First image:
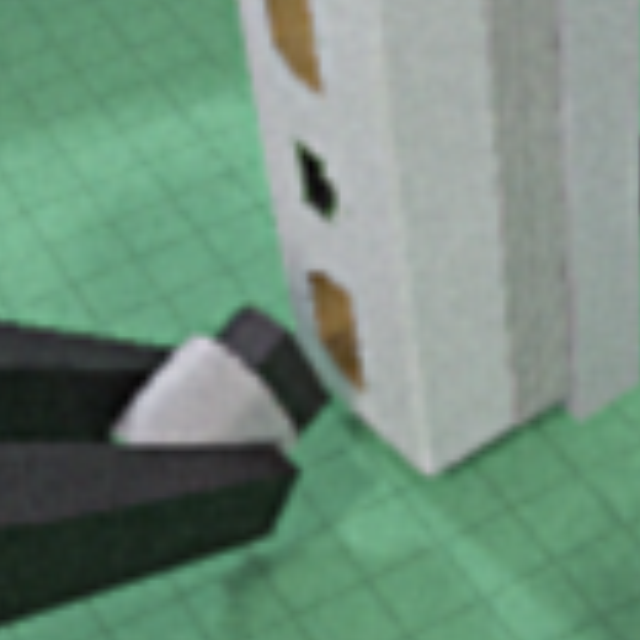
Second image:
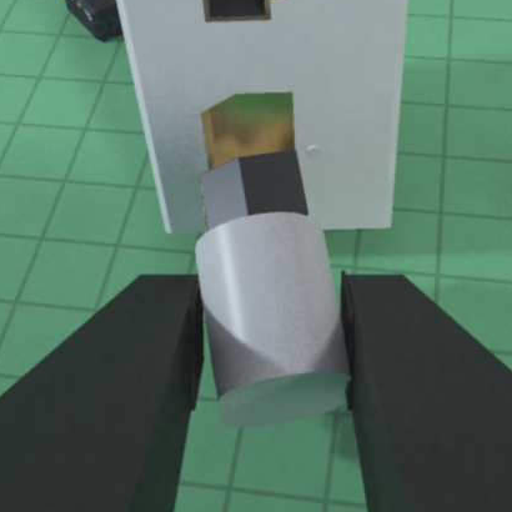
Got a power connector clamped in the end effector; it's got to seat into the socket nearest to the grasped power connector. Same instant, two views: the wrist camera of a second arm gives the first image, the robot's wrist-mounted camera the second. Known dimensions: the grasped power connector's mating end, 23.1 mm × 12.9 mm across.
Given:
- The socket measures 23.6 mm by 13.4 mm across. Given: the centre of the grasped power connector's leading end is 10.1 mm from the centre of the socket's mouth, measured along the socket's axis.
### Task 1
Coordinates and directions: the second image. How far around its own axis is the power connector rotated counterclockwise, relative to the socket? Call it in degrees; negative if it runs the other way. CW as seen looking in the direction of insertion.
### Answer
-3
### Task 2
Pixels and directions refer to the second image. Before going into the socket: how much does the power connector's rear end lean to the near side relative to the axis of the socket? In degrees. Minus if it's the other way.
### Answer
-17
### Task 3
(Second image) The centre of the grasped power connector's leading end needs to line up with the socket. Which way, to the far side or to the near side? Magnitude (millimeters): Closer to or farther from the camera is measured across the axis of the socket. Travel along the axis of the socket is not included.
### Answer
Far side, 2.2 mm
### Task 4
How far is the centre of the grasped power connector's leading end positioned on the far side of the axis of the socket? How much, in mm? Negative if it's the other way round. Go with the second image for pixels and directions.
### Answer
-2.2
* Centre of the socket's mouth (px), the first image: (336, 326)
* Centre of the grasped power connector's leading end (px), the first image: (285, 346)
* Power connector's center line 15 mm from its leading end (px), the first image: (226, 414)
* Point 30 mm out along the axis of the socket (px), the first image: (187, 414)
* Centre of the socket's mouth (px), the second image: (250, 152)
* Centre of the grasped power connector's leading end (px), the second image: (247, 192)
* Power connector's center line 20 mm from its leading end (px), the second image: (270, 326)
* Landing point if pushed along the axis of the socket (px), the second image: (249, 141)
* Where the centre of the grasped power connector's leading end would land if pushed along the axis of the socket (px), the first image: (334, 317)
